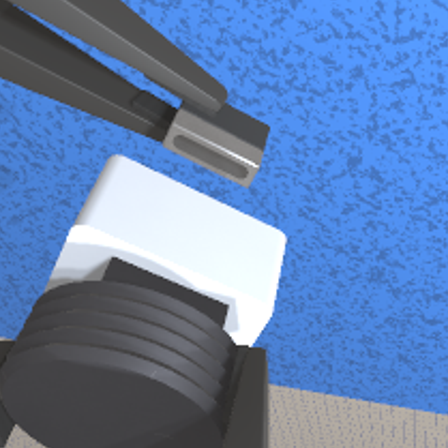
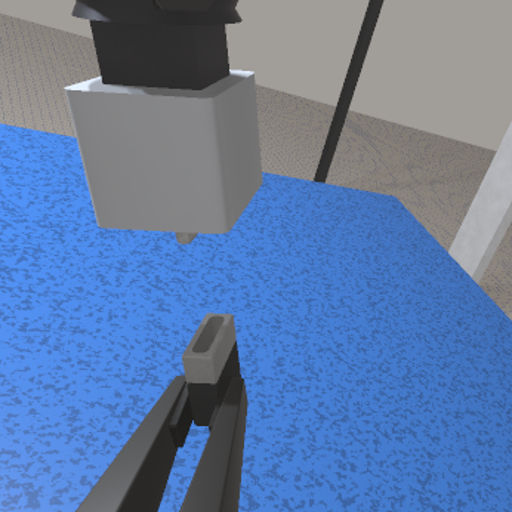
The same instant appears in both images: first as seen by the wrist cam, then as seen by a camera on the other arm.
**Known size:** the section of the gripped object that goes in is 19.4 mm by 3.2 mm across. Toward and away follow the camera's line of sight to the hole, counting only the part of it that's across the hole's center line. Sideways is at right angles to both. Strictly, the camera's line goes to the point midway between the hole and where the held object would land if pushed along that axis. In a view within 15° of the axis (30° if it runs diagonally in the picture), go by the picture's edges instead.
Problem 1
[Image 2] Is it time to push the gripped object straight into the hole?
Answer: Yes. It's lined up and straight, so push it straight in.

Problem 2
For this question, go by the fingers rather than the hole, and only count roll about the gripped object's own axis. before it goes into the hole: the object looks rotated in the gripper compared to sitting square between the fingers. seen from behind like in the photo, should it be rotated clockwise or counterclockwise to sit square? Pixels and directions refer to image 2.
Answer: counterclockwise
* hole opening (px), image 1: (211, 157)
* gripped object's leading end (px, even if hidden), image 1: (187, 220)
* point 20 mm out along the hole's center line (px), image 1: (196, 198)
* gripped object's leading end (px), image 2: (194, 230)
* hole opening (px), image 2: (209, 333)
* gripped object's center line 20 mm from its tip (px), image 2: (181, 146)
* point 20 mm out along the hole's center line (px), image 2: (198, 266)
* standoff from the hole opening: 30 mm
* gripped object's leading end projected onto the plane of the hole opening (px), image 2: (209, 333)
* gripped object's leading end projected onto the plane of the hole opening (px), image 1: (210, 157)

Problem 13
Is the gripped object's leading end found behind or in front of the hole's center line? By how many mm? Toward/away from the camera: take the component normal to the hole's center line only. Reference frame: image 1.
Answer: 0 mm
